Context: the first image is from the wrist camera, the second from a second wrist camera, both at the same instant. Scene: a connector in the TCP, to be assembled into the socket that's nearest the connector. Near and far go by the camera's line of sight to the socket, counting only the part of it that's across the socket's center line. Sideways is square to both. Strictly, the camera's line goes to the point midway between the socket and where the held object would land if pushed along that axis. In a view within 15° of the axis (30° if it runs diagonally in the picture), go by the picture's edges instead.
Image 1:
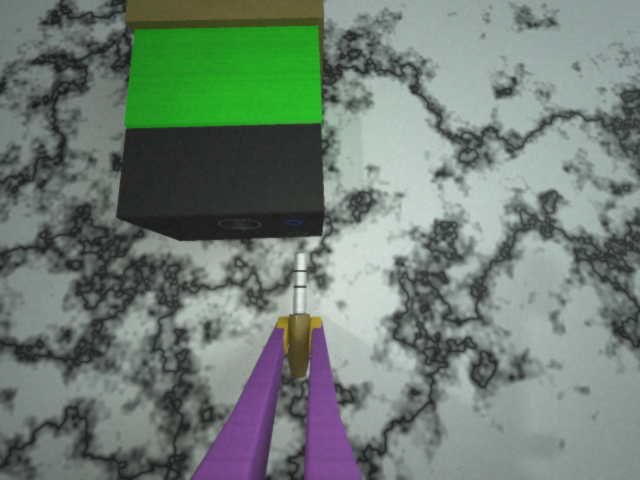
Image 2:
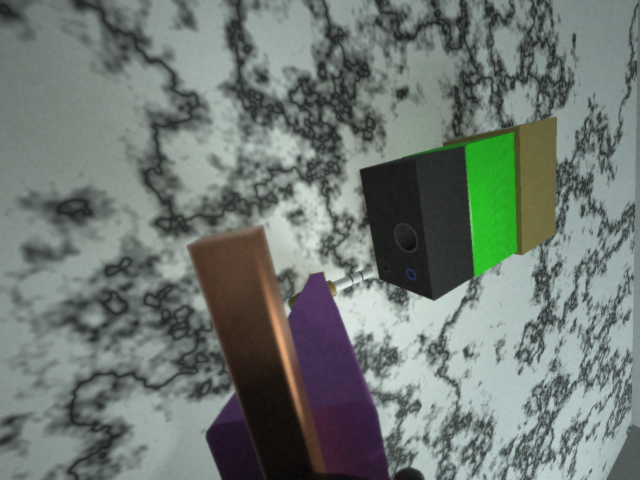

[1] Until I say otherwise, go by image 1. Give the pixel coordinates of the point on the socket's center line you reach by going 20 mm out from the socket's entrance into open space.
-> [298, 274]
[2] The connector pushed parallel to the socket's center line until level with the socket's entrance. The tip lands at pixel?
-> [300, 234]
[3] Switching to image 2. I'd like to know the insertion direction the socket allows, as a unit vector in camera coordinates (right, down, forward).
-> [0.85, -0.32, 0.41]
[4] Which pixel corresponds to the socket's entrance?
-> [384, 265]
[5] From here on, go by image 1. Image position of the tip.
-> [300, 252]
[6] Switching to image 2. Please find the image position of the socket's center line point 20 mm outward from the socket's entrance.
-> [359, 277]
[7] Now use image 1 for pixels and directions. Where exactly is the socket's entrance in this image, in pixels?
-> [297, 233]
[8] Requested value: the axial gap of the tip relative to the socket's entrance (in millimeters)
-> 8.9
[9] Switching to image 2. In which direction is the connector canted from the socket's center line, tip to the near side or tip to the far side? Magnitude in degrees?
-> 1° to the far side
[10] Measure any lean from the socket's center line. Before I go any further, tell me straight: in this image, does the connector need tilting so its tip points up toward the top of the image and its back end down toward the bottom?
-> Yes
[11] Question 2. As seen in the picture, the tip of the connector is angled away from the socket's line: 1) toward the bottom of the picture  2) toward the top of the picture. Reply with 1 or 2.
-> 1
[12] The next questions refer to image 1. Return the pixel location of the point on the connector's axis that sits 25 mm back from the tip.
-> [299, 303]
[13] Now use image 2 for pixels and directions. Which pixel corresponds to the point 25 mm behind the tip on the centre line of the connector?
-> [339, 285]
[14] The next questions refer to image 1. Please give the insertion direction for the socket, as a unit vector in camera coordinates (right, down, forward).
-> [-0.04, -0.98, 0.19]
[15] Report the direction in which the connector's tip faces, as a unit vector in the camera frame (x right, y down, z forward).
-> [0.00, -0.98, 0.19]
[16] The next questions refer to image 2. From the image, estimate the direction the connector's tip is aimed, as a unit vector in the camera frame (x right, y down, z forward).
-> [0.86, -0.28, 0.42]
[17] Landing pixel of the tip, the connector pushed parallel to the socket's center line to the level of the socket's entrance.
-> [382, 266]
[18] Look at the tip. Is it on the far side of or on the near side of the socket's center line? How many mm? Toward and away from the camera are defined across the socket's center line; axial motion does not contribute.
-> 2.6 mm to the far side
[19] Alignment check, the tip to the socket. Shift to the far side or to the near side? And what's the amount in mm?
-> 2.6 mm to the near side
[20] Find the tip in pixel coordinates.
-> [371, 271]
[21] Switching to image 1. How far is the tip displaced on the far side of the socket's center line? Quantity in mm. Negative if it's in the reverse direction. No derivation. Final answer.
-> 2.4
